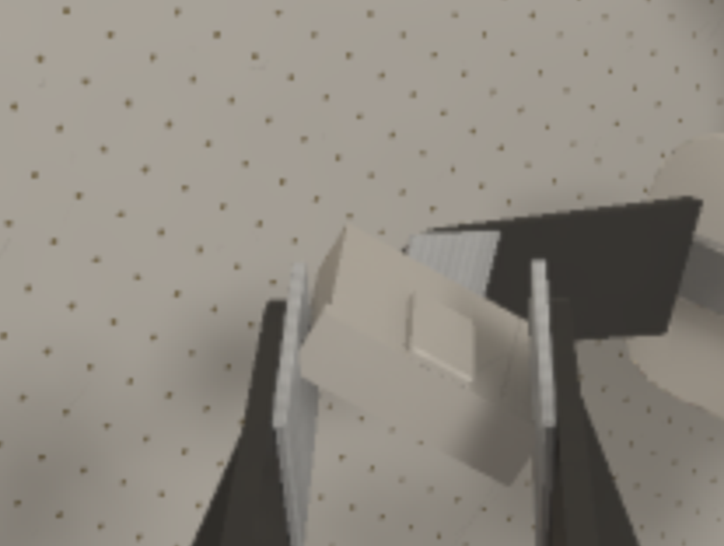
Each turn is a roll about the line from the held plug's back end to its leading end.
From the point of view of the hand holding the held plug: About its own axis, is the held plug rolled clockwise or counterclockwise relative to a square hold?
Clockwise

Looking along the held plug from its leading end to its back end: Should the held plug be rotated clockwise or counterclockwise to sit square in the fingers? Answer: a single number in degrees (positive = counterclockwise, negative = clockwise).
-32
